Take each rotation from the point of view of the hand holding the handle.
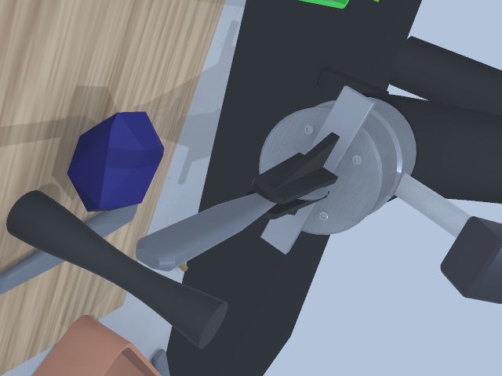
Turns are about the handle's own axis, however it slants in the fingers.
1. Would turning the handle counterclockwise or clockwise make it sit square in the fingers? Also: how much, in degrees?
Counterclockwise, 7°
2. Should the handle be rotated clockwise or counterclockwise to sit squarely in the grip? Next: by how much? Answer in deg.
Counterclockwise, 7°
